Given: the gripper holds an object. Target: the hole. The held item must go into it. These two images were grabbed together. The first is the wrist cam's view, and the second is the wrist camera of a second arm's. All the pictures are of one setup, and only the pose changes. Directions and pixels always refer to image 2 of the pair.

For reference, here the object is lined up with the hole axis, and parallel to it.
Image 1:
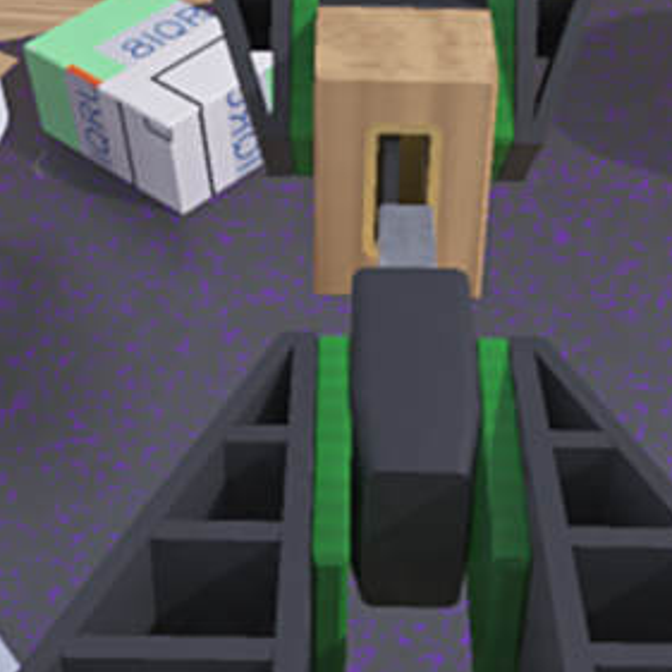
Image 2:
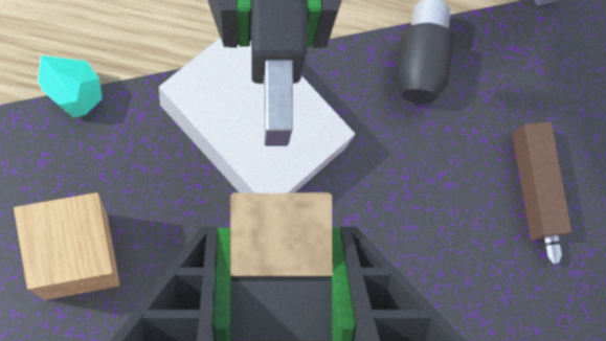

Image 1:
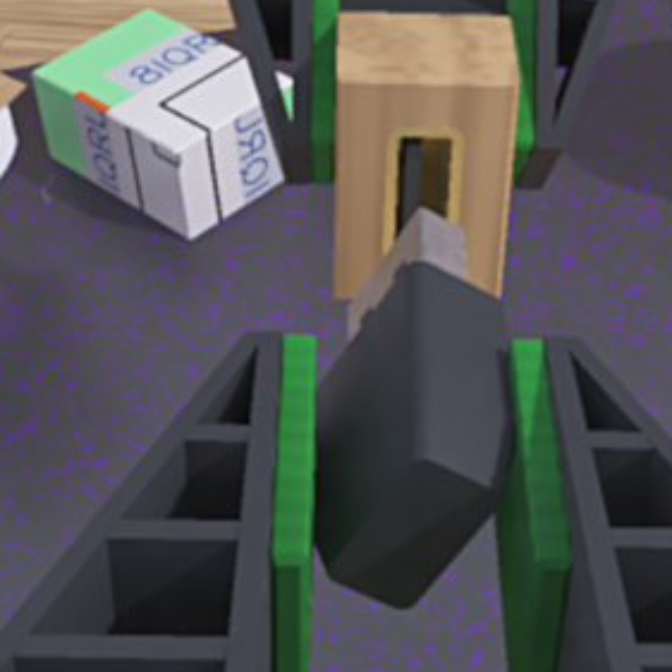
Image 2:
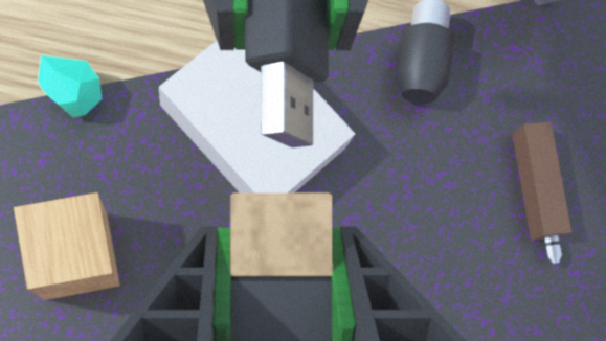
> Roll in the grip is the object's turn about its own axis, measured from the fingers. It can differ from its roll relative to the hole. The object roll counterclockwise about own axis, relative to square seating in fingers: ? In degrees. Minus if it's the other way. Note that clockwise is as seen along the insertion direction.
-29
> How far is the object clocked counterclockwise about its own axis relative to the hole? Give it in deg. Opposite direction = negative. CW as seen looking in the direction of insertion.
-29
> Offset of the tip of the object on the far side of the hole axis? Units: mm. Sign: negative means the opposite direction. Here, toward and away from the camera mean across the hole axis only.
0.6
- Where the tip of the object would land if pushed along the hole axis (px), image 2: [288, 203]

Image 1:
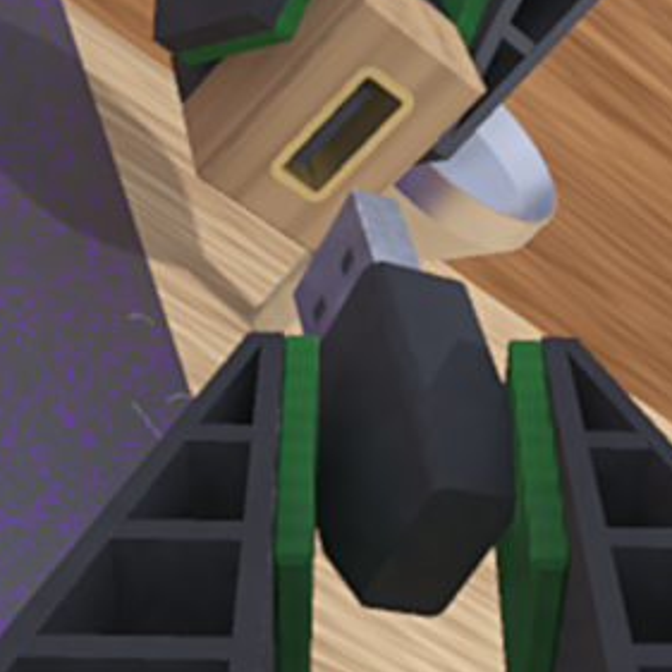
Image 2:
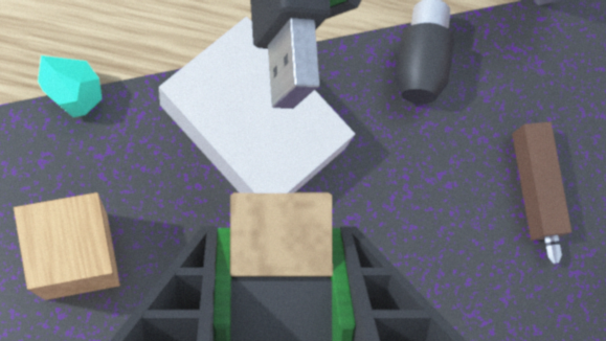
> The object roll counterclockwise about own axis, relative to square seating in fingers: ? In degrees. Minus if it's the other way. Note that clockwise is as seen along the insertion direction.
-25
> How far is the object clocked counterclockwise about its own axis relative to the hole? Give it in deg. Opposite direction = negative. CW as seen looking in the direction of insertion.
18
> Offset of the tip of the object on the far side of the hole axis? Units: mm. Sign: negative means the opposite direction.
1.8
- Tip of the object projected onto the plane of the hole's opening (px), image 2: [295, 204]

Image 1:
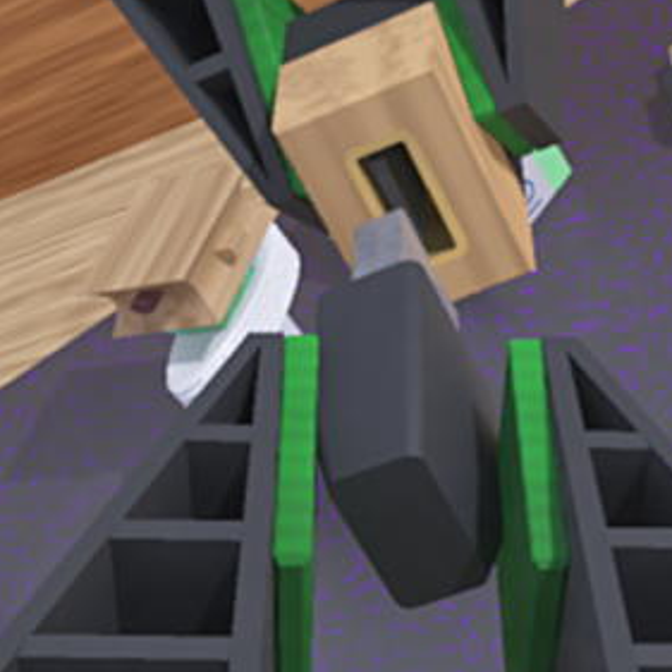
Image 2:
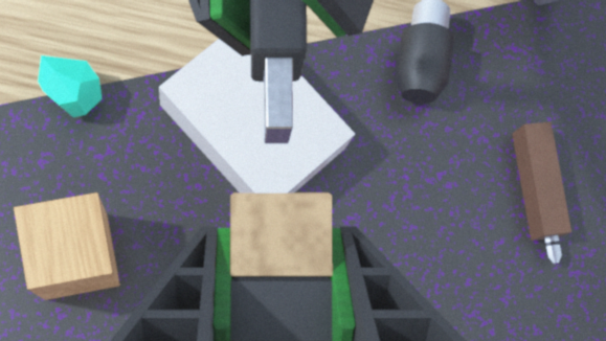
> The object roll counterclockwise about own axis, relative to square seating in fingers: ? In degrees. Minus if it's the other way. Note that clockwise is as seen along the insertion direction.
27
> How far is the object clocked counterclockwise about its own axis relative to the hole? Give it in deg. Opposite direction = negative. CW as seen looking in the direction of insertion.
0
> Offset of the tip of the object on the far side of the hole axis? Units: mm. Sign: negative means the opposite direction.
-0.1
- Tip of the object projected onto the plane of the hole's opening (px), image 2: [278, 203]

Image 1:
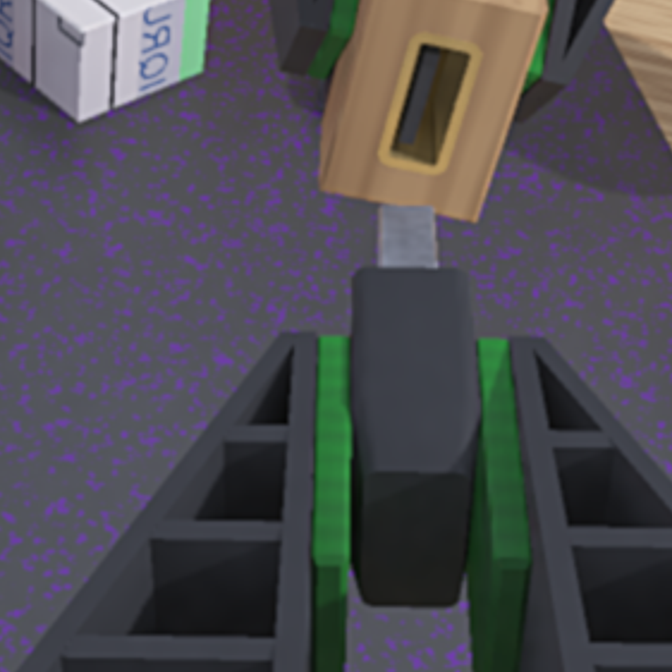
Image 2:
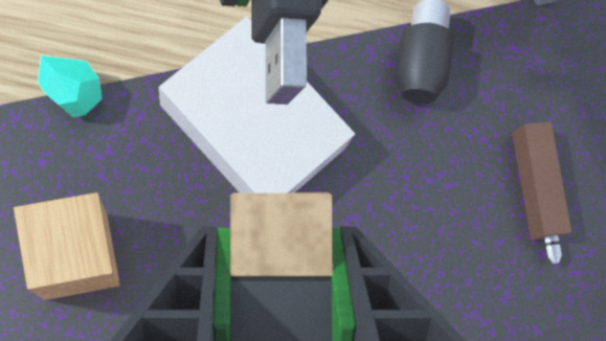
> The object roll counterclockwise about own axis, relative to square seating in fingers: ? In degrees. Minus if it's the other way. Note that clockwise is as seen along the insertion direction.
0
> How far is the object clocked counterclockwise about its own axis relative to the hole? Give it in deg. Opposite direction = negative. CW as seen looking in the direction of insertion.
12
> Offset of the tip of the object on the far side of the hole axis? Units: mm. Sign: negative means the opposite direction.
4.3
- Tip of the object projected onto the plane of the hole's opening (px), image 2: [285, 206]
